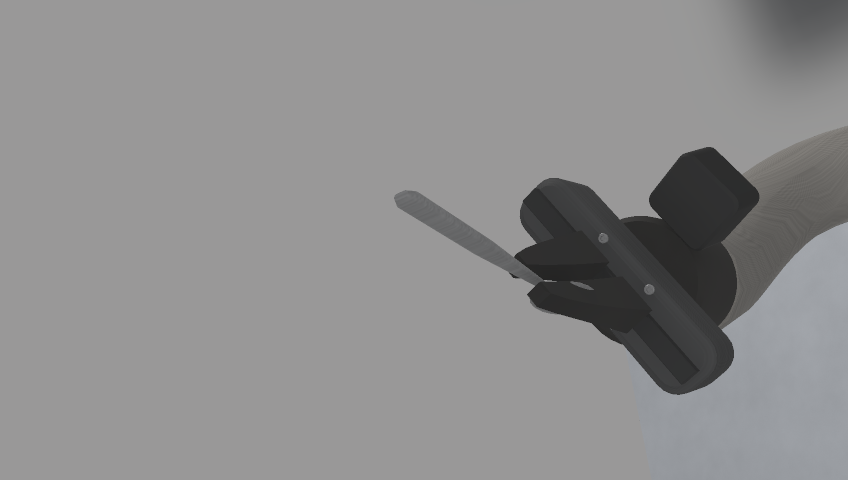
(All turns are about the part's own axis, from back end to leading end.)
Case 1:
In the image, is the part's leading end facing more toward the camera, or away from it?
toward
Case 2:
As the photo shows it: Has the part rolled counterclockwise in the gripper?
no
